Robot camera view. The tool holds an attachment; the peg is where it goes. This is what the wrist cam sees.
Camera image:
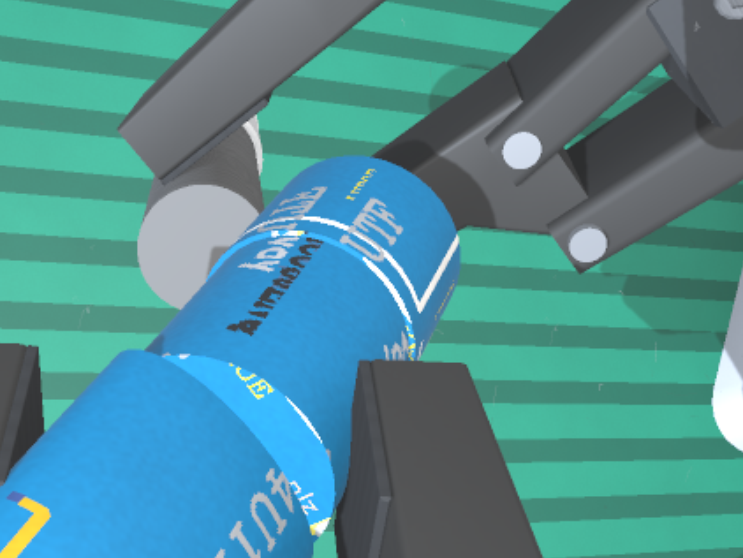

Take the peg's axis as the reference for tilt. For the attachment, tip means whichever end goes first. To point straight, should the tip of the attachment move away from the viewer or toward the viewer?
away
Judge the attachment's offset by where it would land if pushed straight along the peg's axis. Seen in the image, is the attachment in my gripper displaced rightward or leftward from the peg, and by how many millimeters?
Rightward, 19.1 mm
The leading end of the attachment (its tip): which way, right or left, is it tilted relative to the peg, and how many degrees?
Right, 25°
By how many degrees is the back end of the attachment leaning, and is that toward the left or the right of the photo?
25°, toward the left.
